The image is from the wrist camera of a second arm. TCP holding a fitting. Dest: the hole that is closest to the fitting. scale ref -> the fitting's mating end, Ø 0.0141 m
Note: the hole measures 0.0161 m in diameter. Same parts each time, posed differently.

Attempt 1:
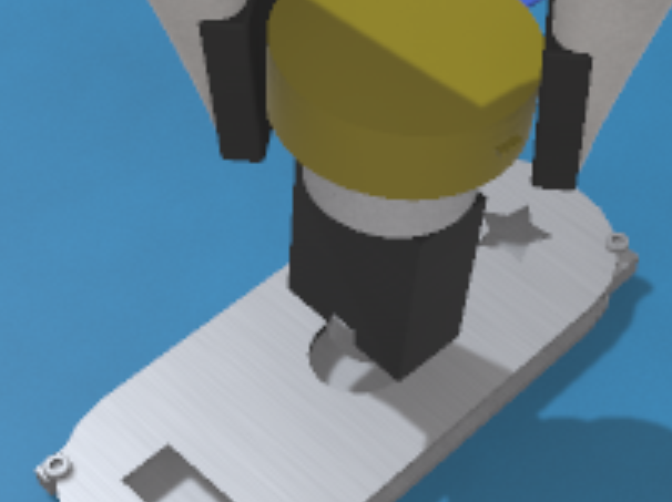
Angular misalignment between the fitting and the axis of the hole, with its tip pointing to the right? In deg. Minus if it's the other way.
-6
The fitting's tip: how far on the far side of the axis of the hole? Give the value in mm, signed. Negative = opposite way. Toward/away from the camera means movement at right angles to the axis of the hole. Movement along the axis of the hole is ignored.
0
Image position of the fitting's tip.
[370, 335]

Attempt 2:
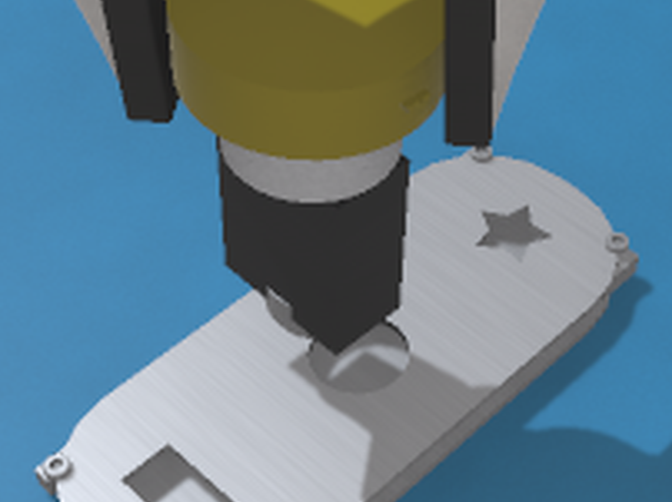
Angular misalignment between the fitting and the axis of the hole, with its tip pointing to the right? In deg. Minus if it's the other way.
-3
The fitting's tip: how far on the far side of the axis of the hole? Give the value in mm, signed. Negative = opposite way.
1
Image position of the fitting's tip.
[312, 310]

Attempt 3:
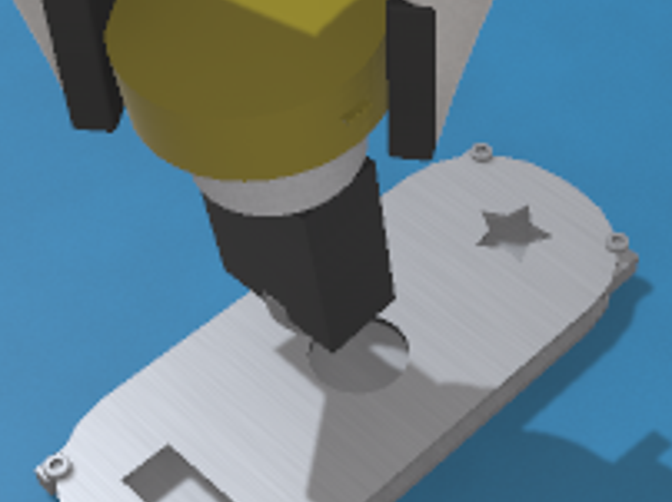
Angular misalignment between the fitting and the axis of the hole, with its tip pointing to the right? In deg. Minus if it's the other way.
5
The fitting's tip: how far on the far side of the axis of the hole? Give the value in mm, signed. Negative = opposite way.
3
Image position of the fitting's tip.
[314, 306]

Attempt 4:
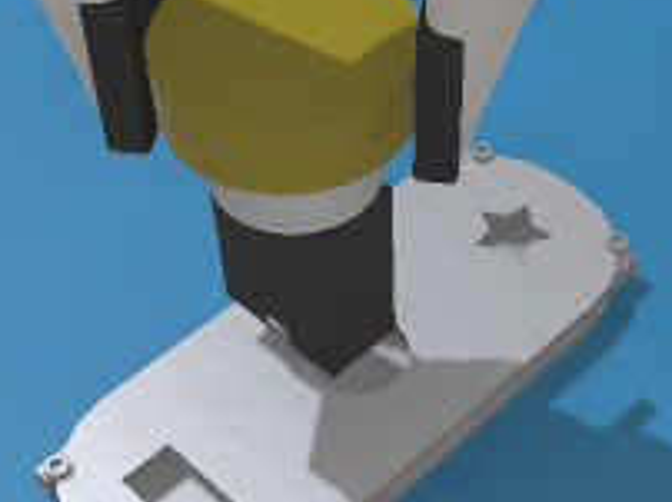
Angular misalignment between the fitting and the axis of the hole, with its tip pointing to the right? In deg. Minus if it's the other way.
1
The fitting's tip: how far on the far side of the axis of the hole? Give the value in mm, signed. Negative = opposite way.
3
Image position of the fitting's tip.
[312, 334]

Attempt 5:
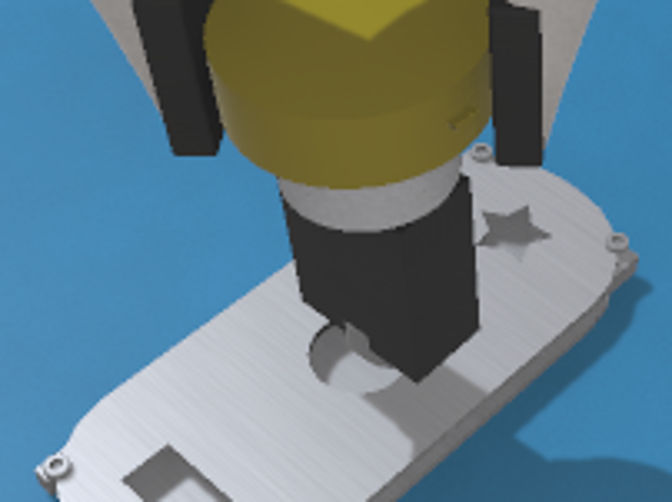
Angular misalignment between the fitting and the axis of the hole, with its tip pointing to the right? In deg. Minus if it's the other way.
4
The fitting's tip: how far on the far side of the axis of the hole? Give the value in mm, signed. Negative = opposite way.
-6
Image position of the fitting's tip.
[393, 339]

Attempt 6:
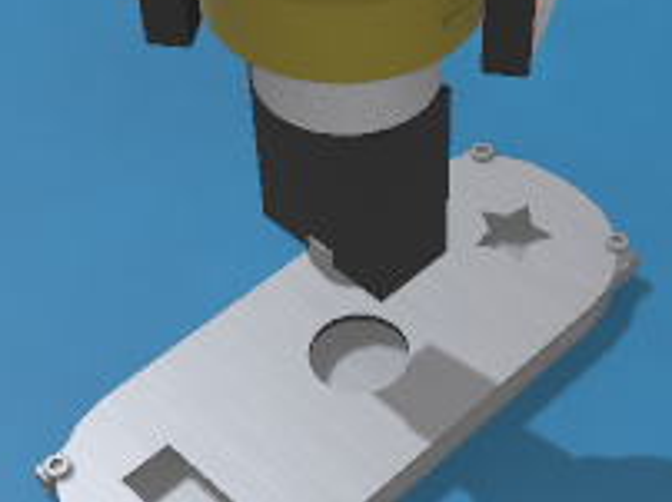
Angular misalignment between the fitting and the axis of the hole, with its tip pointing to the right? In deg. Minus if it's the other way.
0
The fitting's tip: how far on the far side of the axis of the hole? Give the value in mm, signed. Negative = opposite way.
0
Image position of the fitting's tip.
[355, 259]

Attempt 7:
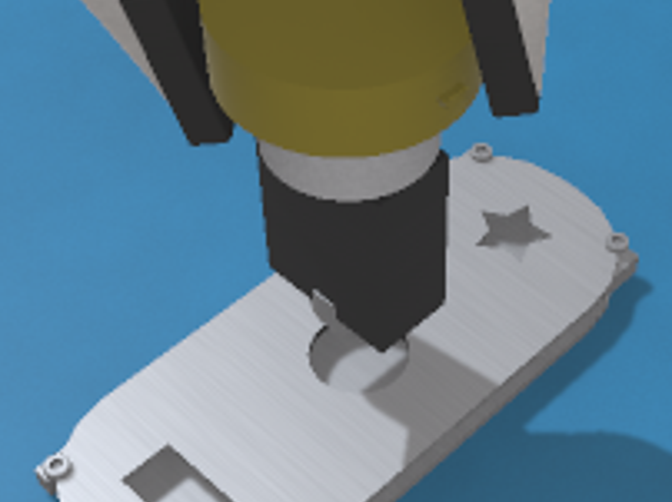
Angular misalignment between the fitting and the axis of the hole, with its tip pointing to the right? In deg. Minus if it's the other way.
0
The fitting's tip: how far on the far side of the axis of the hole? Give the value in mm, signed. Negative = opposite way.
0
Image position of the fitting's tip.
[357, 309]

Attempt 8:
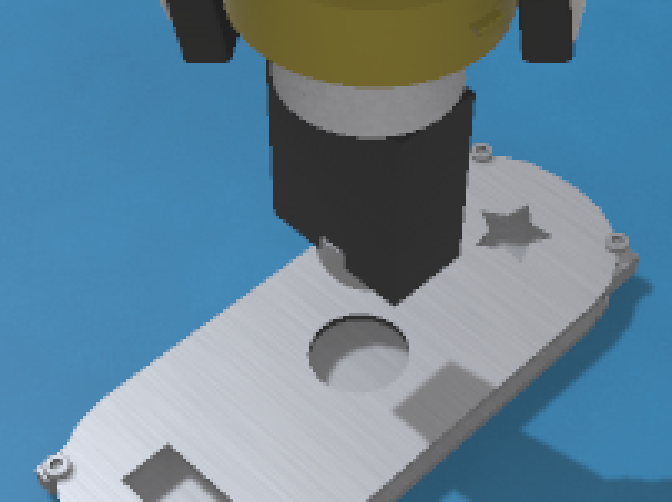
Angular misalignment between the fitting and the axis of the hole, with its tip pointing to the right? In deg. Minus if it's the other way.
-2
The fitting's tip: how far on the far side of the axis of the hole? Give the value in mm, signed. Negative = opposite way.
-2
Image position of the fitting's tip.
[365, 261]
